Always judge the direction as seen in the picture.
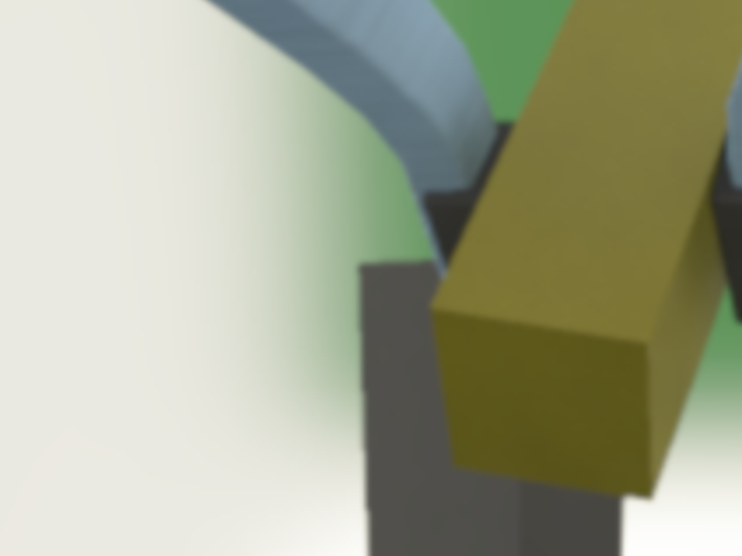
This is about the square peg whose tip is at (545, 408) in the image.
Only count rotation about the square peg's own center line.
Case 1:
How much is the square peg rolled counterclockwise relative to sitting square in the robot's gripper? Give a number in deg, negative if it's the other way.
-11
